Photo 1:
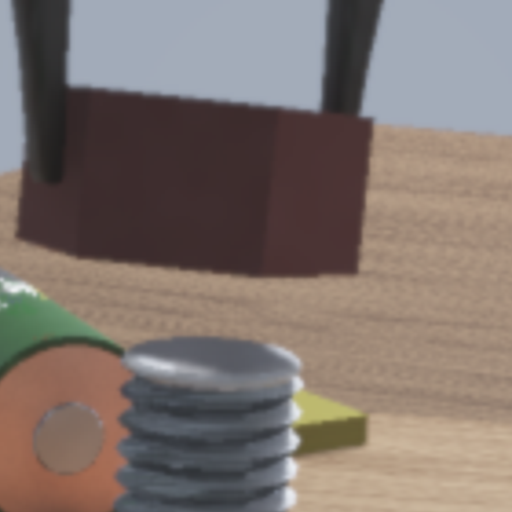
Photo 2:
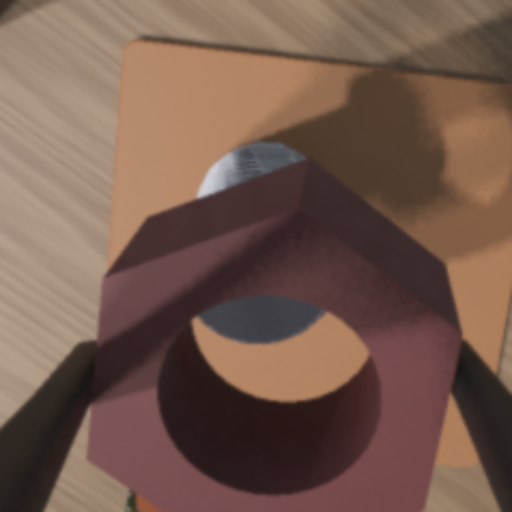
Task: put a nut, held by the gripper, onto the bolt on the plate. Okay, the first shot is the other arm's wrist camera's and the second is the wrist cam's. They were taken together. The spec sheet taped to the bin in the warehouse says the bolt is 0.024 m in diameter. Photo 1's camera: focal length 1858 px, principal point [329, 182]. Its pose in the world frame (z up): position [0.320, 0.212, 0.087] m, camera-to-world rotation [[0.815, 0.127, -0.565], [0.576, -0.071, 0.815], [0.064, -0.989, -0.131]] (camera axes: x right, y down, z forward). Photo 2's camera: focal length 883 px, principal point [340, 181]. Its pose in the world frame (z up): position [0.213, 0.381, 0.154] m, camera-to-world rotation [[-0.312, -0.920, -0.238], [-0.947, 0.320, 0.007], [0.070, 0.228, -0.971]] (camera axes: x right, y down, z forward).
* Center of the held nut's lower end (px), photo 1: [185, 257]
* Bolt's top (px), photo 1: [212, 355]
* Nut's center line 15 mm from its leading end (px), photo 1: [197, 141]
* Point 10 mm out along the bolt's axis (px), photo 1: [217, 279]
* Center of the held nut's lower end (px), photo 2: [285, 318]
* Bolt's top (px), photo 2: [259, 272]
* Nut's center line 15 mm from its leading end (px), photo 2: [274, 374]
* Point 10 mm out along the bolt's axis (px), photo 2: [257, 296]
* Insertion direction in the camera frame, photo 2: [-0.07, -0.23, 0.97]
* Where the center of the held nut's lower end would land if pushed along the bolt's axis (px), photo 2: [284, 285]
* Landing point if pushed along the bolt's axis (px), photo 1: [180, 353]
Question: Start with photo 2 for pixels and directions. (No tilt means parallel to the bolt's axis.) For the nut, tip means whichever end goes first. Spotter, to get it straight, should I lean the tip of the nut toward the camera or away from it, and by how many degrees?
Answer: Away from the camera, 3°
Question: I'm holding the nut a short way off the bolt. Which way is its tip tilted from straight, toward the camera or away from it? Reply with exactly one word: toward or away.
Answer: toward
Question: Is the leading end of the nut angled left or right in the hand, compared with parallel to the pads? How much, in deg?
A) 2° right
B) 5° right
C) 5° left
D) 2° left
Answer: B
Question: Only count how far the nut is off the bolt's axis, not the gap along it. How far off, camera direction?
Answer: 2 mm too far from the camera.
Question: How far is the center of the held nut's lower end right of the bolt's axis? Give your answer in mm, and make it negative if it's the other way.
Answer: 4
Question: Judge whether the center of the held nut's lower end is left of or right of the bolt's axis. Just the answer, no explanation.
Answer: Right
